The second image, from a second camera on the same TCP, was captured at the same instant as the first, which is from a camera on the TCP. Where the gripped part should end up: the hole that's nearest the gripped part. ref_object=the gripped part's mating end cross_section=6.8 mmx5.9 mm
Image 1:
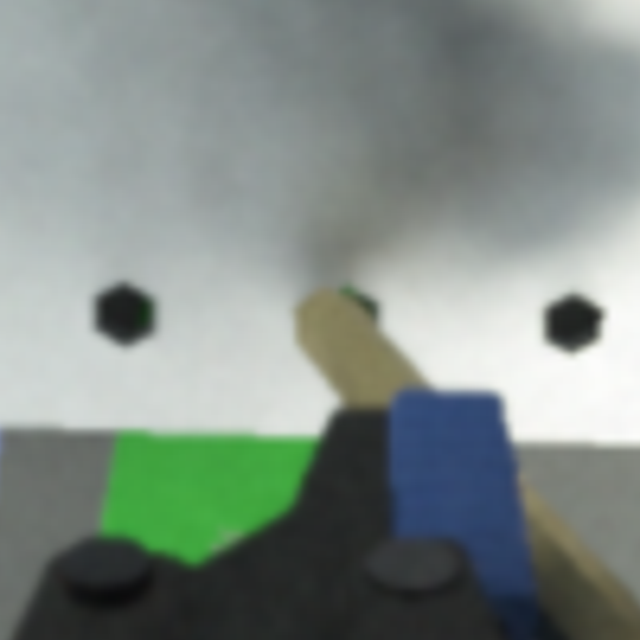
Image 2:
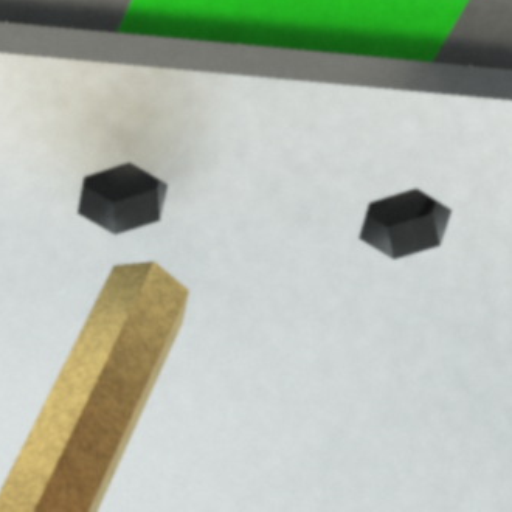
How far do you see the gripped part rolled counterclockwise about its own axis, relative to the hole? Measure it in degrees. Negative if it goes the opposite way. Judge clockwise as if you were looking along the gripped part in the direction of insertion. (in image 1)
+1
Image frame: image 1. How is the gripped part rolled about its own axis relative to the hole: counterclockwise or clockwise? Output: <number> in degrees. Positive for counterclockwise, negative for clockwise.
+1
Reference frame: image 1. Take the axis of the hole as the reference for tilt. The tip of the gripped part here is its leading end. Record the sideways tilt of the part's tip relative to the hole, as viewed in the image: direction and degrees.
Left, 21°
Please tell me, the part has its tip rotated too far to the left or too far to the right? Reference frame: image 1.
Too far to the left.
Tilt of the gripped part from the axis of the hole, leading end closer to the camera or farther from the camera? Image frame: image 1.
Farther
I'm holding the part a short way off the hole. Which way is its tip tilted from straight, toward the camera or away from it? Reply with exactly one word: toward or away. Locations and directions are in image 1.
away
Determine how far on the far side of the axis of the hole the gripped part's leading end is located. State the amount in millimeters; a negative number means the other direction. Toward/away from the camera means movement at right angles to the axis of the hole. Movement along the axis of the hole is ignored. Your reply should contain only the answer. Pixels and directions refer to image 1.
-3.0
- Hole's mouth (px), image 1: [348, 320]
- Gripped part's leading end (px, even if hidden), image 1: [322, 318]
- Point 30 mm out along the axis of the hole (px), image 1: [339, 481]
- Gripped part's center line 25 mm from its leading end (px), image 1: [425, 438]
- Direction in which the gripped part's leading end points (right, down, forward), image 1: [-0.35, -0.33, 0.87]
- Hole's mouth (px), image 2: [122, 199]
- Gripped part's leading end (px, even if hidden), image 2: [149, 290]
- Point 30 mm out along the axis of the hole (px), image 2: [141, 507]
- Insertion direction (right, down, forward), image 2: [0.02, -0.61, 0.79]
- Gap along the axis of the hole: 6.4 mm
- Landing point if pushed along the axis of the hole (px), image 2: [145, 232]
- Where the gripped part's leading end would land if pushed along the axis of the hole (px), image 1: [324, 290]
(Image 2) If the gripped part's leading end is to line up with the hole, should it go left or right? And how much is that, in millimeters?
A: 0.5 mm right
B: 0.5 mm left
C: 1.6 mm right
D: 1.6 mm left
D
